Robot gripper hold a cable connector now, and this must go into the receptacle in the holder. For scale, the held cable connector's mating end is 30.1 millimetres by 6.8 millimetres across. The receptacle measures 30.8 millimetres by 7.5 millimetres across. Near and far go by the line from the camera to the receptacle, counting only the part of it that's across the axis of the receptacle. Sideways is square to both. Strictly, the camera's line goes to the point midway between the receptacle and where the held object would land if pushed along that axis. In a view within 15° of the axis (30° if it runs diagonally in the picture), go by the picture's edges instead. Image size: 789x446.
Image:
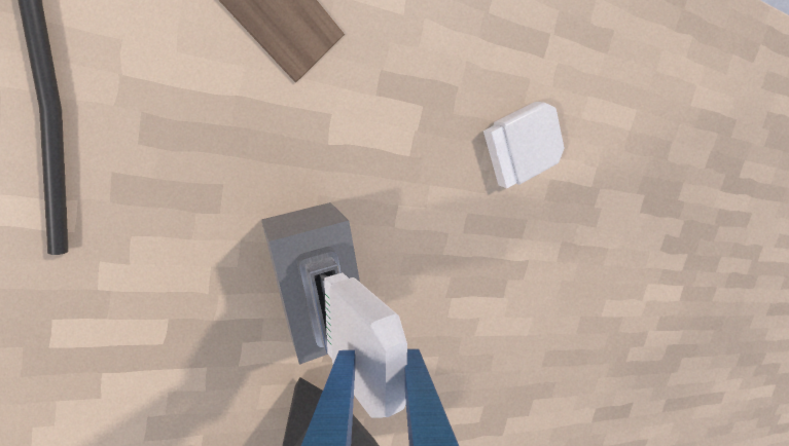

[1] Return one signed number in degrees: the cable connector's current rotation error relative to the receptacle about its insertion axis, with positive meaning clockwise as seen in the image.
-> 7.4

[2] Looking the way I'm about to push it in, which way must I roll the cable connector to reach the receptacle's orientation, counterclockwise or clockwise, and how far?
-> Counterclockwise, 7.4°.

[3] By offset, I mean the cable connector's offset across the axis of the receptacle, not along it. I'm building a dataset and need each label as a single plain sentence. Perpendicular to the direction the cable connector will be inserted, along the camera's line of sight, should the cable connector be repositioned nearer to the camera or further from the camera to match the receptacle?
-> It should be repositioned further from the camera.

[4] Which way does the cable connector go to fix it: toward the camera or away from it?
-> Away from the camera, 1.1 mm.

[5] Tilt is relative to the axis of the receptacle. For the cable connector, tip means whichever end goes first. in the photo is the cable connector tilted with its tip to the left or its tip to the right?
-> left

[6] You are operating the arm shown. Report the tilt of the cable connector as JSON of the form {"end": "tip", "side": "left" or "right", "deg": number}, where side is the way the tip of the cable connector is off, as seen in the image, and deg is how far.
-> {"end": "tip", "side": "left", "deg": 9.4}

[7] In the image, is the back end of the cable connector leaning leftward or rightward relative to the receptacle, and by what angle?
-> Rightward, 9.4°

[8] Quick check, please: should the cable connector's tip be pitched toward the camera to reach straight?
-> No
